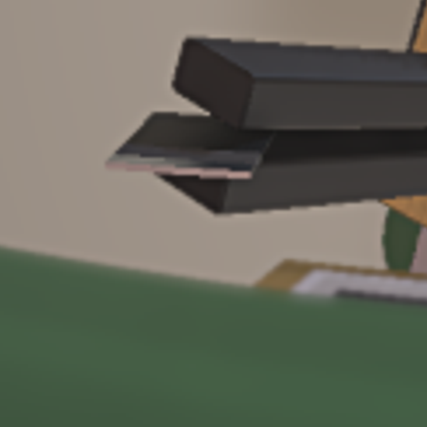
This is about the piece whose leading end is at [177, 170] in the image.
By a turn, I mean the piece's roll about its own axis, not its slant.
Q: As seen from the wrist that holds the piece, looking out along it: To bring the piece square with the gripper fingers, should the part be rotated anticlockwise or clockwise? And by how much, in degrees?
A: Anticlockwise, 16°
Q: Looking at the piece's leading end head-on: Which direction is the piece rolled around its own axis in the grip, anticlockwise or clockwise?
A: Anticlockwise
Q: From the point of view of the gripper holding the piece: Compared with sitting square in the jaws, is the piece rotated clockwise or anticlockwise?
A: Clockwise
